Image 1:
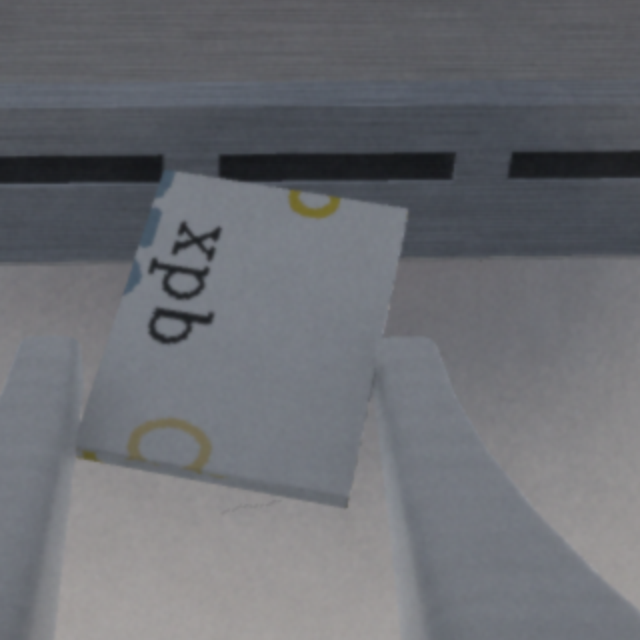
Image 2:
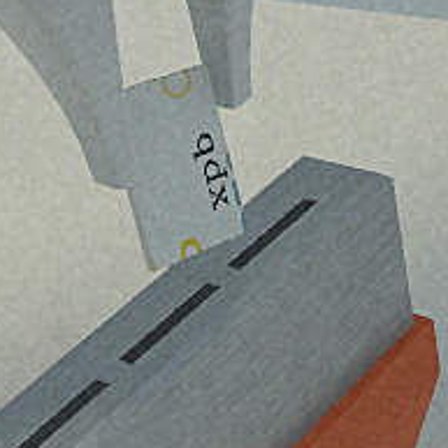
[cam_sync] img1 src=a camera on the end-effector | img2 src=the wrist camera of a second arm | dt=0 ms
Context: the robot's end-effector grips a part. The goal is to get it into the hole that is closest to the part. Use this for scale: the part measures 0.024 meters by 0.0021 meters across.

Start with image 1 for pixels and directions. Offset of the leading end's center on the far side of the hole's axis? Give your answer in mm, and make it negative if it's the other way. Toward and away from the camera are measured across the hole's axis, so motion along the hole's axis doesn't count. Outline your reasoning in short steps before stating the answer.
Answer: Image 1: leading end at (285, 194), hole at (337, 168)
Image 2: leading end at (199, 250), hole at (170, 321)
Let g be the gap along the axis, d the offset away from image 1's camera, and s the offset to the right in image 1
s ≈ -5.7 mm
In image 1 it looks 1.6 mm out along the axis: 0.53 g + 0.85 d + 0.03 s = 1.6
In image 2 it looks 10.9 mm out along the axis: 0.81 g + 0.39 d - 0.45 s = 10.9
Solving: g = 13.3 mm, d = -6.2 mm
=> -6.2

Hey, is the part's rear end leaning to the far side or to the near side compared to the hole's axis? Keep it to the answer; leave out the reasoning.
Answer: far side

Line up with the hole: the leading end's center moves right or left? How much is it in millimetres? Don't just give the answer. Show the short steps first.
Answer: Leading end at (285, 194), hole at (337, 168)
Gap along the axis ≈ 13.4 mm
Pushed straight in, it lands at (277, 125)
Its miss has a component of 53.6 px left
Scale that way ≈ 9.46 px/mm
Offset = 53.6 / 9.46 = 5.7 mm
=> 5.7 mm right

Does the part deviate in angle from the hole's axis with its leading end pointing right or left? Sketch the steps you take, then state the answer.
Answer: Leading end at (285, 194)
30 mm back along its center line: (214, 458)
If it were straight, that would be at (307, 396)
The difference has a component of 105.3 px left
At about 11.99 px/mm, that's 105.3 / 11.99 = 8.8 mm
Its rear end leans asin(8.8 / 30) = 17° that way, so its leading end points right
=> right
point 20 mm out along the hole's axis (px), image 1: (356, 278)
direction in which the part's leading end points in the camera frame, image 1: [0.21, -0.84, 0.50]
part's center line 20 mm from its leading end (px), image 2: (171, 144)
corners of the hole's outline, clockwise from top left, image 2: (118, 358), (206, 281), (219, 286), (131, 363)
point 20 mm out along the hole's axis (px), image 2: (146, 233)
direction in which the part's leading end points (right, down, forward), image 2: [0.26, 0.96, 0.14]
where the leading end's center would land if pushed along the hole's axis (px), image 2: (214, 309)

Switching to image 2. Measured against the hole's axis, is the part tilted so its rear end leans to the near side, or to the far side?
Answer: far side
